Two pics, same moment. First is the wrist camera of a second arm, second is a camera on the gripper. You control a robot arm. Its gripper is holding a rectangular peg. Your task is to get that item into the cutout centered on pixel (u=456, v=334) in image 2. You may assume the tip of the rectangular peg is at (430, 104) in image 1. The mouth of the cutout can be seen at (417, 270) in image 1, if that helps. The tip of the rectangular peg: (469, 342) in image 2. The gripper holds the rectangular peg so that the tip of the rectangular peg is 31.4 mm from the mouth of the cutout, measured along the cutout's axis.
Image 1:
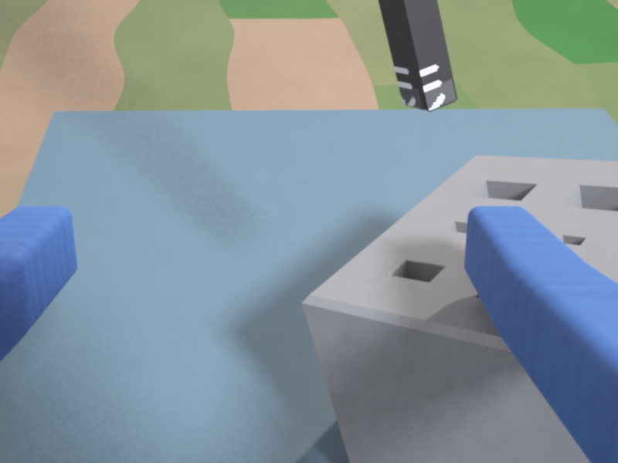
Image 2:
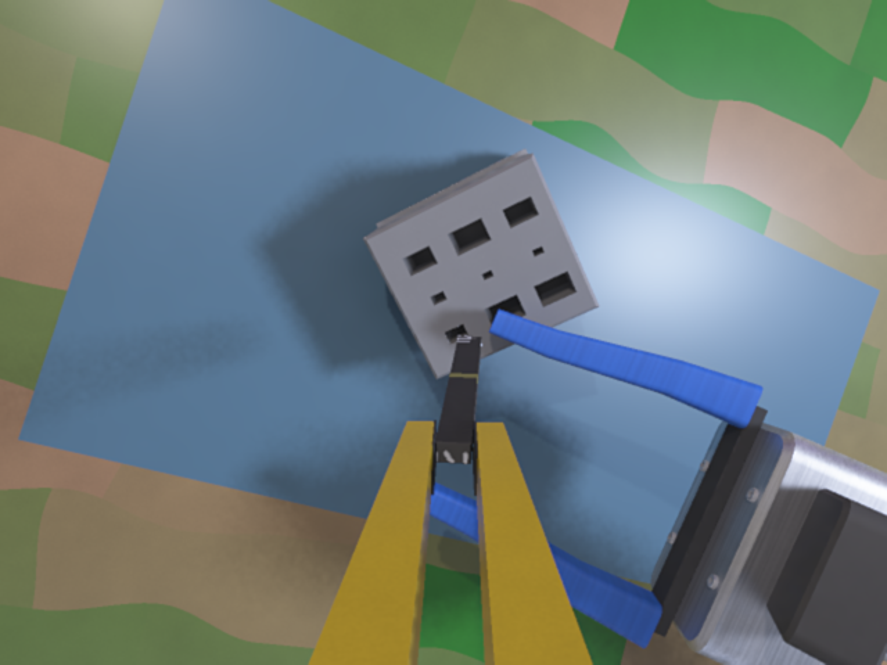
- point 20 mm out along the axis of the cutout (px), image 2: (454, 348)
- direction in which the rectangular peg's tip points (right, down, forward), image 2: [0.09, -0.29, 0.95]
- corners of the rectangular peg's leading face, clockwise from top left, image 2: (459, 336), (480, 337), (480, 349), (459, 348)
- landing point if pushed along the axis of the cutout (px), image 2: (470, 320)
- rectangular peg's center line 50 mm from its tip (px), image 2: (461, 397)
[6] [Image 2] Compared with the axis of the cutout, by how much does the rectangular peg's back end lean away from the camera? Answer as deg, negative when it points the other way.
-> 1
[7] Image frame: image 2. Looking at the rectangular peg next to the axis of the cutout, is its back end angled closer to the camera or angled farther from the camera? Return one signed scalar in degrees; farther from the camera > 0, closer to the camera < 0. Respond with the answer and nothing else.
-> 1
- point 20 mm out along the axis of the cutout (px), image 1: (395, 172)
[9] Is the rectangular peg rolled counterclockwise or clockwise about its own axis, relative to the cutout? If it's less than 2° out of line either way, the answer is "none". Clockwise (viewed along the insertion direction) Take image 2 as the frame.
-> clockwise
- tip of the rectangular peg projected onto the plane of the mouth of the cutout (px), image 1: (461, 268)
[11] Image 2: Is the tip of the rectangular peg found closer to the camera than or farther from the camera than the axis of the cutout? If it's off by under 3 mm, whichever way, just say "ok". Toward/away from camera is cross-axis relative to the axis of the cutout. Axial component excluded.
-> closer
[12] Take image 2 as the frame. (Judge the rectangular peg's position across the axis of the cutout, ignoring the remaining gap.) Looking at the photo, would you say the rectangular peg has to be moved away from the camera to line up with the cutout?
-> Yes
